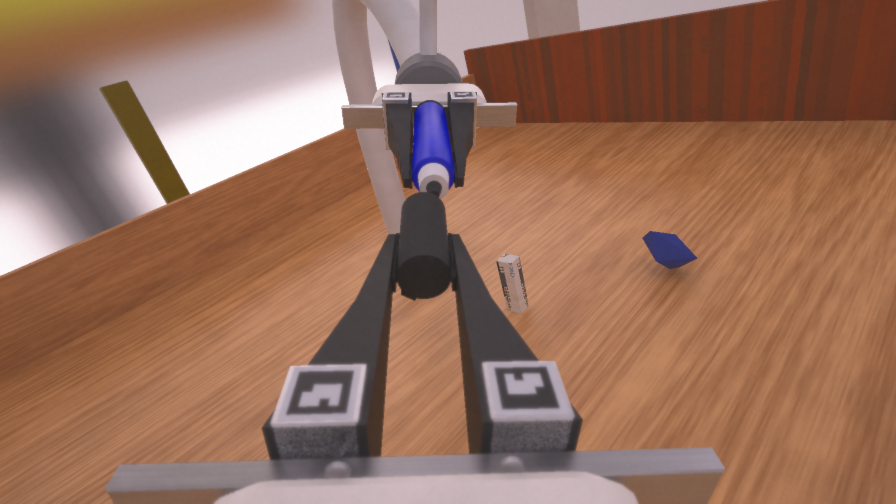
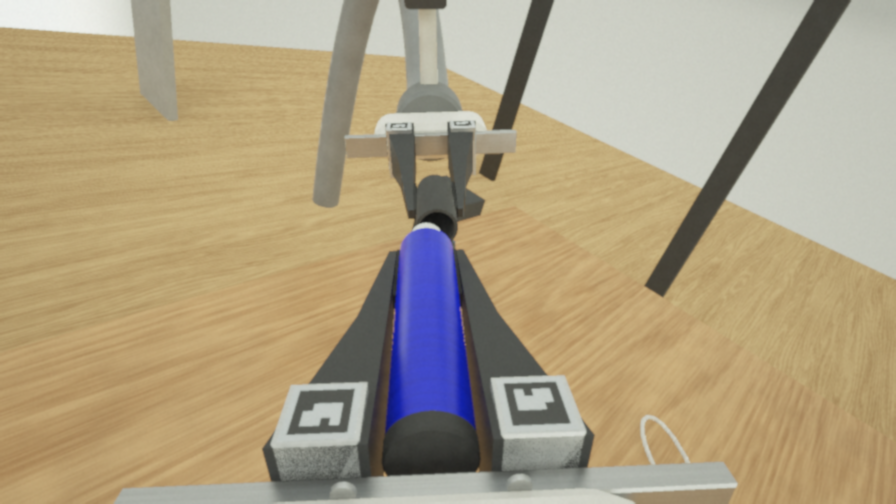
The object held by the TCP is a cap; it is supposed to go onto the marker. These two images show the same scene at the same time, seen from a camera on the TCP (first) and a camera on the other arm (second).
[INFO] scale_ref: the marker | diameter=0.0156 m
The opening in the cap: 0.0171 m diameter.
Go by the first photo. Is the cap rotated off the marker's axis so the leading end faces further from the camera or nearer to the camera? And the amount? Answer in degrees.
0°
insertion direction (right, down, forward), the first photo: [-0.05, -0.55, 0.83]

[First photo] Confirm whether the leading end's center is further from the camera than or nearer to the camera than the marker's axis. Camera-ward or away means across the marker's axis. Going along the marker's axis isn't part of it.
further

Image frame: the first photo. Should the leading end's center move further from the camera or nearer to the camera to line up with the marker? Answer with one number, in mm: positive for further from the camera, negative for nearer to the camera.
-3.5
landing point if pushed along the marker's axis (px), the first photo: (423, 202)
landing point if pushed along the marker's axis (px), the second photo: (437, 236)
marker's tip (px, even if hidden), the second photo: (426, 229)
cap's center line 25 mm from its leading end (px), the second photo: (435, 208)
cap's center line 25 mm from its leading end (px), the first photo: (423, 240)
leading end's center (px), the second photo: (437, 228)

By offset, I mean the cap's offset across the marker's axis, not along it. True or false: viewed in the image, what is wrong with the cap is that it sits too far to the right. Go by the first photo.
False

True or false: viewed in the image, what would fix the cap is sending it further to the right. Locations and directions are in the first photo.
True
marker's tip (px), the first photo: (434, 195)

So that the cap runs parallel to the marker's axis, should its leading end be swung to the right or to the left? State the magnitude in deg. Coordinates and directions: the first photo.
0°
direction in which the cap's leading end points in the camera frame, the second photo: [0.05, 0.47, -0.88]
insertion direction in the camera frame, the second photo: [0.05, 0.47, -0.88]
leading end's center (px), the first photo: (423, 211)
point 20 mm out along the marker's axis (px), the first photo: (435, 216)
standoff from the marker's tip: 9.0 mm
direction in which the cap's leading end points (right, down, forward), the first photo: [-0.05, -0.56, 0.83]
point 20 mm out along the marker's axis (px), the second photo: (425, 212)

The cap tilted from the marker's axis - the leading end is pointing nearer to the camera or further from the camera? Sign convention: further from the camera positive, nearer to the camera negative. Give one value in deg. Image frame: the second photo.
0
